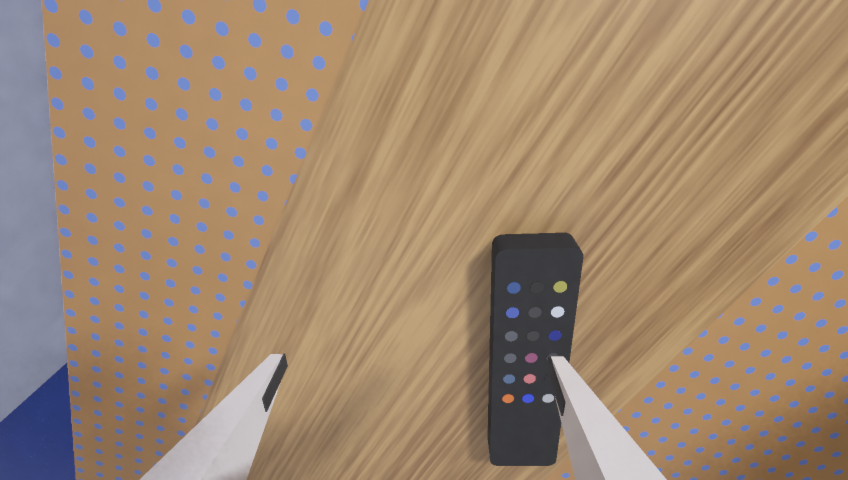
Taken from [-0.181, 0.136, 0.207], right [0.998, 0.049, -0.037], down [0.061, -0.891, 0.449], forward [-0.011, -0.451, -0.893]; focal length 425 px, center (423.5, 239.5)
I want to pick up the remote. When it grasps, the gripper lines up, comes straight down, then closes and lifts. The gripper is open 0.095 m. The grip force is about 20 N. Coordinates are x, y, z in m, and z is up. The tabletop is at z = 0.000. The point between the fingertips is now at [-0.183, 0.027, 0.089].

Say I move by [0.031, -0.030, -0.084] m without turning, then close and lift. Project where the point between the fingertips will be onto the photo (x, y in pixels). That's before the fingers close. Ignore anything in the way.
[474, 300]

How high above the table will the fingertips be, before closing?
0.005 m

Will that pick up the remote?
No

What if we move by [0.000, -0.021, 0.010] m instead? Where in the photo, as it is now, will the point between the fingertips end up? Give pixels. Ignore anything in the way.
[411, 423]

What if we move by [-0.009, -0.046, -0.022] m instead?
[393, 402]

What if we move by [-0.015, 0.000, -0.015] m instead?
[379, 332]
